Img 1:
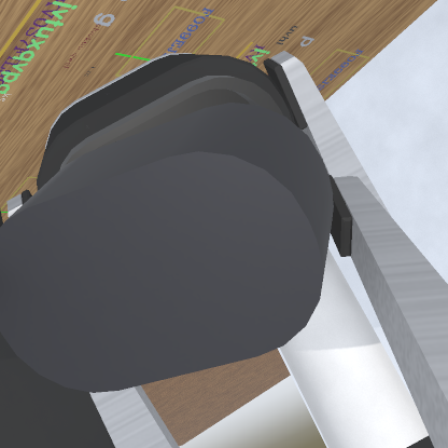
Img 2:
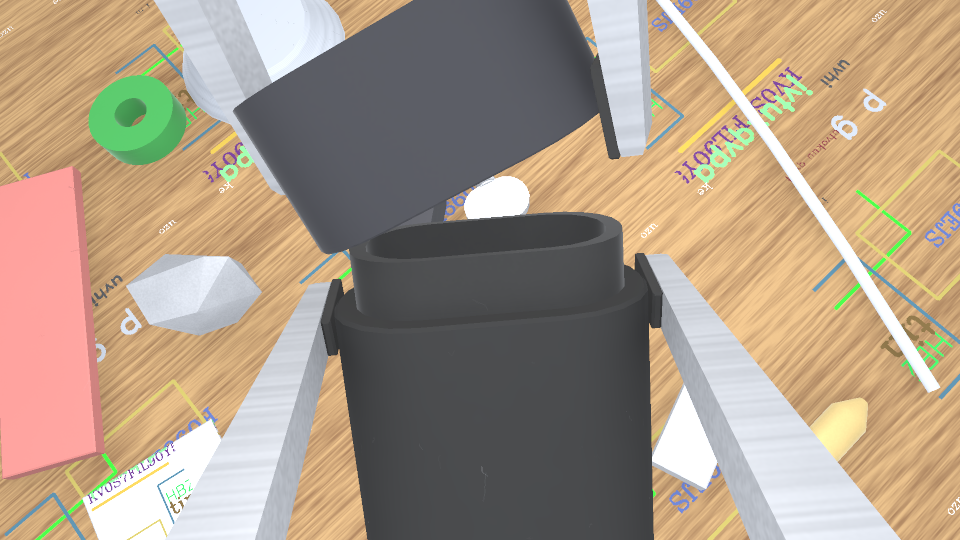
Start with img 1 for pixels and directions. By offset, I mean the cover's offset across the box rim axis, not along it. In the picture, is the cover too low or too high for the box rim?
It's too low in the picture.
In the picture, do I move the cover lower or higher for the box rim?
Move it higher in the picture.
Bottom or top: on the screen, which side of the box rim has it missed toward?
bottom
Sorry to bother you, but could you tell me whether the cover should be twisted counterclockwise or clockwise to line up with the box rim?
Counterclockwise
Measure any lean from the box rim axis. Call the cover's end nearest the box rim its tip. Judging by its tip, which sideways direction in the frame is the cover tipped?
Right
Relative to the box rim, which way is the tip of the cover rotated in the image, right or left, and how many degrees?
Right, 20 degrees
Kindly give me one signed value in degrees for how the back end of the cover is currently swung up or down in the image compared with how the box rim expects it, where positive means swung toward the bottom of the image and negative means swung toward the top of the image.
+11°
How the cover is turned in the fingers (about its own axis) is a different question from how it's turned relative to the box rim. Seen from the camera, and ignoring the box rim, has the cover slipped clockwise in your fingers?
No
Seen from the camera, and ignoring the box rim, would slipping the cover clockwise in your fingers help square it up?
Yes
